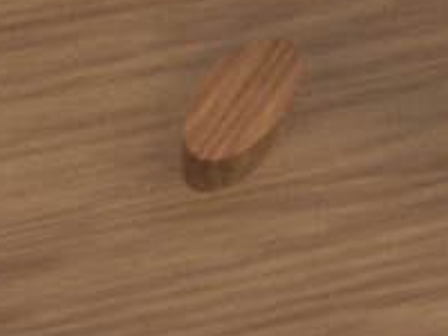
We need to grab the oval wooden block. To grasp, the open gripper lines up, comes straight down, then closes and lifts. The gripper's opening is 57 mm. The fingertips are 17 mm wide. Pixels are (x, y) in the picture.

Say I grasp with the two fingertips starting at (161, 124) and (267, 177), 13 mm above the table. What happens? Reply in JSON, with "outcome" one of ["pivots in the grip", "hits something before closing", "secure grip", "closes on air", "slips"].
{"outcome": "secure grip"}
